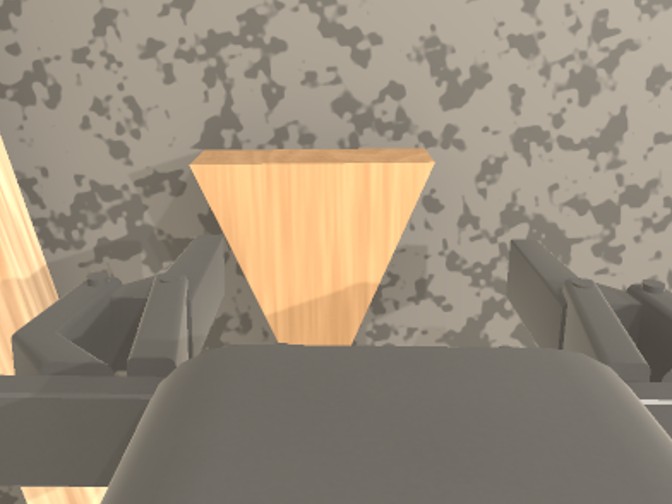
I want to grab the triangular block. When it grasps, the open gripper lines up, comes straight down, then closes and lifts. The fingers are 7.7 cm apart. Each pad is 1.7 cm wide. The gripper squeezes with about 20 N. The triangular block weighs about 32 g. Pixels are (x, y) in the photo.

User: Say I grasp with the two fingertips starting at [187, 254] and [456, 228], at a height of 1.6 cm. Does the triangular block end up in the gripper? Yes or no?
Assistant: Yes
